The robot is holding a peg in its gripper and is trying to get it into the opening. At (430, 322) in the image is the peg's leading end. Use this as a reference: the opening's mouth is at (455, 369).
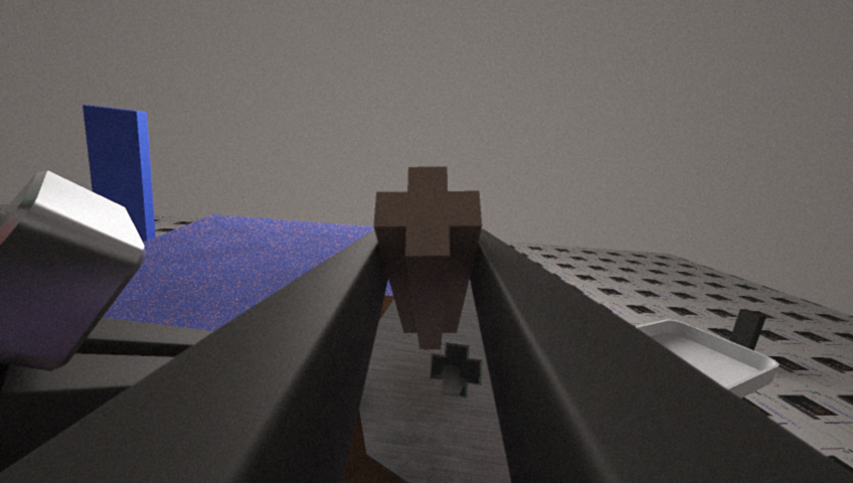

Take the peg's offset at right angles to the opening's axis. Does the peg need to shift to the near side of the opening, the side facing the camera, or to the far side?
near
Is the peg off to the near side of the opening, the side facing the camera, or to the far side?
far
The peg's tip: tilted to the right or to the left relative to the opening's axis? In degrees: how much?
1° right
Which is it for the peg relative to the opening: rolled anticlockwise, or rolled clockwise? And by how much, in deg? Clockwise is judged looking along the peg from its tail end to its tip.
6° anticlockwise
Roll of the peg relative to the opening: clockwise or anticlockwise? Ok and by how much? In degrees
6° anticlockwise
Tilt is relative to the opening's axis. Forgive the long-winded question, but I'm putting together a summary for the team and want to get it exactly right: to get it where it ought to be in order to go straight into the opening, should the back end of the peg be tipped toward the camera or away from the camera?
Away
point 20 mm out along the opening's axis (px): (460, 356)
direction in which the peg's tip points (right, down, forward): [0.03, 0.46, 0.89]
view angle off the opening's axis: 18°
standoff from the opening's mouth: 39.1 mm
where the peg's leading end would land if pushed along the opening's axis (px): (426, 352)
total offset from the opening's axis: 18.0 mm
